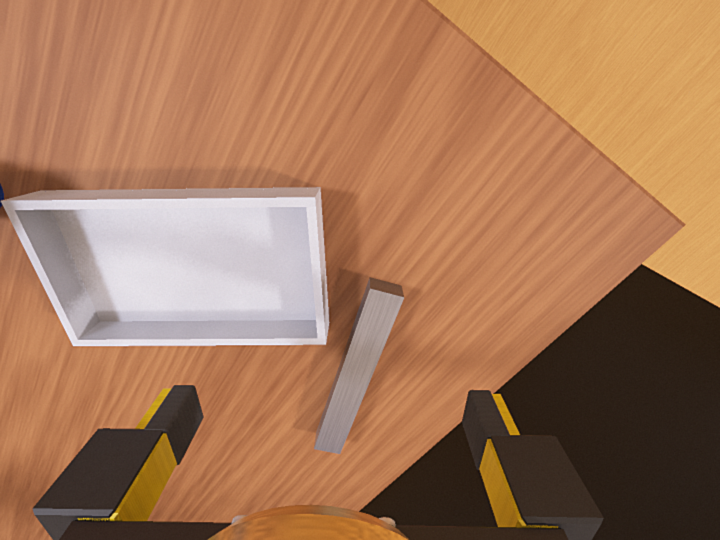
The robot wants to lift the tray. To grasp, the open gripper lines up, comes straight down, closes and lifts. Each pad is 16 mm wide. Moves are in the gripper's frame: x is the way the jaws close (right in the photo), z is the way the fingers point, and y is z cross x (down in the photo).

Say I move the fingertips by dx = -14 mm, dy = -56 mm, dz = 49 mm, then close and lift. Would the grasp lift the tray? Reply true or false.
true

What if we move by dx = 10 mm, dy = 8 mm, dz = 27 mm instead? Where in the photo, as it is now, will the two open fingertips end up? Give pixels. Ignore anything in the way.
[249, 368] and [467, 372]

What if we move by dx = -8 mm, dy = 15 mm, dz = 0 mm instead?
[189, 427] and [440, 431]

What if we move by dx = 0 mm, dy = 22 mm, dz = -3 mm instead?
[207, 445] and [458, 449]

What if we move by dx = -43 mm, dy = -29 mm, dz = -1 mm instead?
[61, 342] and [355, 347]

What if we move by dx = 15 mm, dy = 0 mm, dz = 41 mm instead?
[265, 338] and [471, 341]

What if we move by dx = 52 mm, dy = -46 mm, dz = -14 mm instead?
[322, 331] and [675, 337]
